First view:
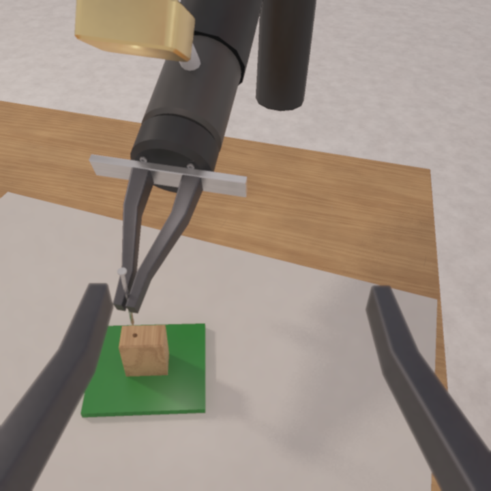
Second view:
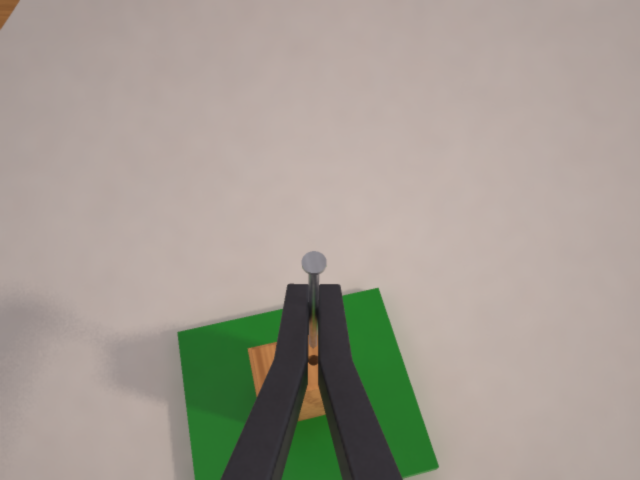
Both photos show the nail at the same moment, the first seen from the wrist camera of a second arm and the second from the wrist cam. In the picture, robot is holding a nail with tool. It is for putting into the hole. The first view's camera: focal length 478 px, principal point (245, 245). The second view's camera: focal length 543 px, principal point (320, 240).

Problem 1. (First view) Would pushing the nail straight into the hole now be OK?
Yes. It's lined up and straight, so push it straight in.
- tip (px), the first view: (133, 325)
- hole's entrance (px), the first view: (135, 335)
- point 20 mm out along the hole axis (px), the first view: (131, 317)
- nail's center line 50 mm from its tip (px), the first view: (122, 274)
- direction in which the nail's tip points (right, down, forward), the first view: [-0.04, 0.72, 0.70]
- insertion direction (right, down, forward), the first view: [-0.04, 0.72, 0.70]
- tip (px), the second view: (313, 348)
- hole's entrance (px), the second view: (313, 359)
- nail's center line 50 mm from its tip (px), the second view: (314, 268)
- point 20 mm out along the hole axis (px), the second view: (313, 336)
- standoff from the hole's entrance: 10.8 mm
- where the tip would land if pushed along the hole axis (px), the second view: (313, 360)
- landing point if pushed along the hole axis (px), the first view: (135, 335)
